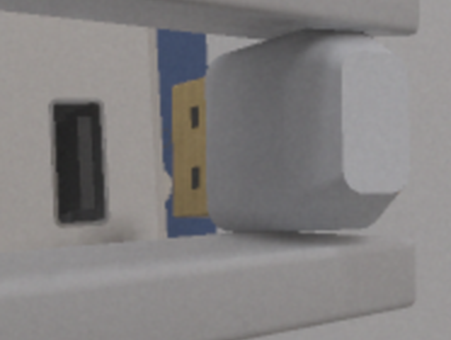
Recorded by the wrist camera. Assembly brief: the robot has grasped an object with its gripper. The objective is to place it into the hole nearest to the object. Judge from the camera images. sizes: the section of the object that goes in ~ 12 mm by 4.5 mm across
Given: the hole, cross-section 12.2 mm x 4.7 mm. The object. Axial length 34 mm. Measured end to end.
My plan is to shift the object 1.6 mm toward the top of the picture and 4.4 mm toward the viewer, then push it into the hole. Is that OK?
No. Roll the object 2 degrees anticlockwise, as seen from its back end. Then make that move, and guide it straight in.

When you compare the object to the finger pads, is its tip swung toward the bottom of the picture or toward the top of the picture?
Down
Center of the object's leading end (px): (195,151)
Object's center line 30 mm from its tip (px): (349,126)
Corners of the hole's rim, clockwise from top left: (52,102), (99,102), (105,220), (58,223)
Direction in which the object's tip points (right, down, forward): [-0.58, 0.08, 0.81]
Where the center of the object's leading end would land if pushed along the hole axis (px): (124,167)
